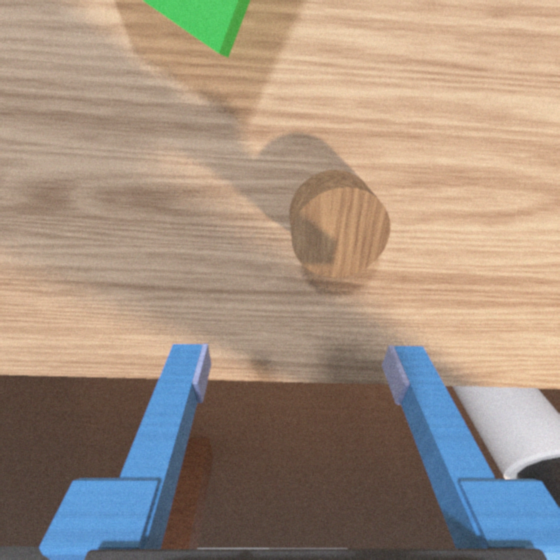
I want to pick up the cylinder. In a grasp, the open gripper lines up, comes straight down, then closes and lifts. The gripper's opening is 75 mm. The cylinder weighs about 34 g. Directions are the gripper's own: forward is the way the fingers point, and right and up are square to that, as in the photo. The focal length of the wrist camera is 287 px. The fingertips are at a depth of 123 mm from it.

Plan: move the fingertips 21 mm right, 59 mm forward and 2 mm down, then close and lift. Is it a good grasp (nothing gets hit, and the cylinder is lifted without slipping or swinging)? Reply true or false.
false

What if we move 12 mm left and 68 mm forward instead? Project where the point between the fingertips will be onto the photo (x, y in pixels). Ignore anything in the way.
(272, 268)

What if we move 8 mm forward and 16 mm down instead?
(295, 363)

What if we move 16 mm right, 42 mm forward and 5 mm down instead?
(322, 301)

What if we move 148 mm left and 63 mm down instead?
(20, 429)

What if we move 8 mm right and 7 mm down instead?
(314, 364)

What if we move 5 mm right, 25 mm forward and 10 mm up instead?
(306, 299)

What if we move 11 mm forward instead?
(296, 336)
